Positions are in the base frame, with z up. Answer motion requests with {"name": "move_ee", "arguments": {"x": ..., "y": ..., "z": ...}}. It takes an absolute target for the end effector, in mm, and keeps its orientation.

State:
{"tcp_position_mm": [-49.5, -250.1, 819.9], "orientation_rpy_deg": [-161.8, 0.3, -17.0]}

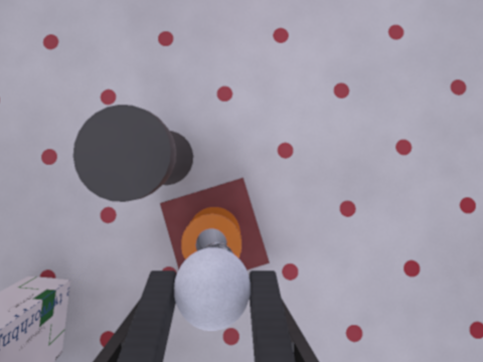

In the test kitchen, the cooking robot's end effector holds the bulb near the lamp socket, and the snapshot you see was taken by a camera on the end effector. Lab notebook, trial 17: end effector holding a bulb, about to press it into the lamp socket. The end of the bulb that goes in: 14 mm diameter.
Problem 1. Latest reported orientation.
[-161.8, 0.3, -17.0]
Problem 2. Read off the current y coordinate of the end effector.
-250.1 mm
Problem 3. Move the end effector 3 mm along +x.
{"name": "move_ee", "arguments": {"x": -46.5, "y": -250.1, "z": 819.9}}
